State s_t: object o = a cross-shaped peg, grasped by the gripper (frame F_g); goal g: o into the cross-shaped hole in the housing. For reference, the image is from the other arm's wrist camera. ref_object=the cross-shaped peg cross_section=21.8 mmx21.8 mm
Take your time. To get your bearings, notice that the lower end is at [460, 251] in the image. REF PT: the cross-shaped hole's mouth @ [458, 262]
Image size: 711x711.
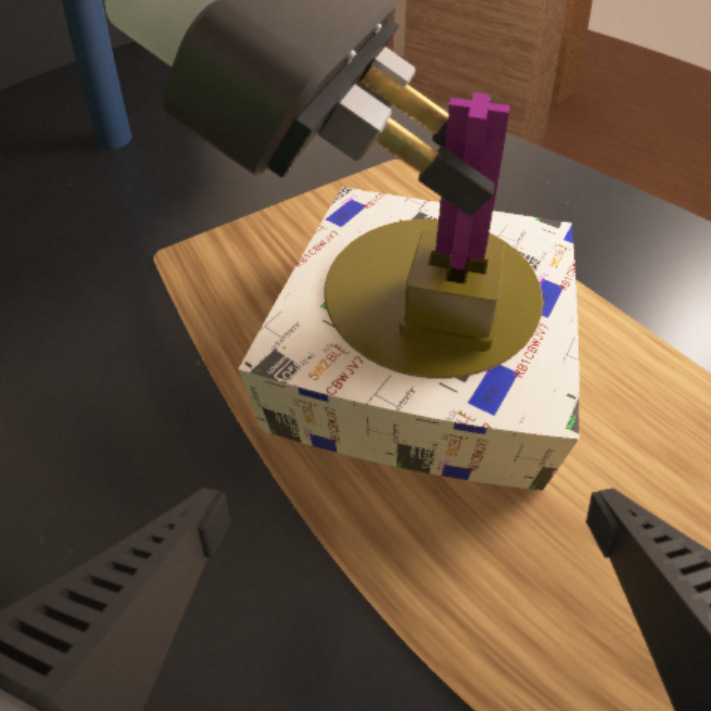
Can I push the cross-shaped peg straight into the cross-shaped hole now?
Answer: Not yet. Shift the cross-shaped peg 4.6 mm towards the camera. Then push it straight in.
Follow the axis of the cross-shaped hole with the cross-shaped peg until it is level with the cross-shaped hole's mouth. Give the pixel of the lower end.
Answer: [460, 255]
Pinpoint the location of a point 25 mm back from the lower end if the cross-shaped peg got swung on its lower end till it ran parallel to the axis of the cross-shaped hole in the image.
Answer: [466, 206]
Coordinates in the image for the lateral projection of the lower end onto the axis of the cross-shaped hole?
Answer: [458, 258]
